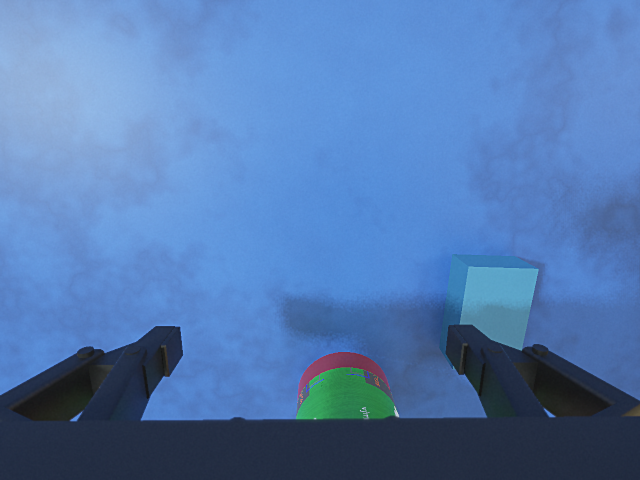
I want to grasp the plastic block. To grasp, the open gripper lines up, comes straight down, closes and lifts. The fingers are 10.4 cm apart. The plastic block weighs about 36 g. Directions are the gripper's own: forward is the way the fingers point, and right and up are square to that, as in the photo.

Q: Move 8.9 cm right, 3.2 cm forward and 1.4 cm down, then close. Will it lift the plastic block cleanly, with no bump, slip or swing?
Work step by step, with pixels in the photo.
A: Open fingertips: [390, 331] and [599, 330]
Their height above the table: 2.5 cm
Way in: clear.
Between the pads: nothing. They close 0.4 cm short of it.
Answer: No.
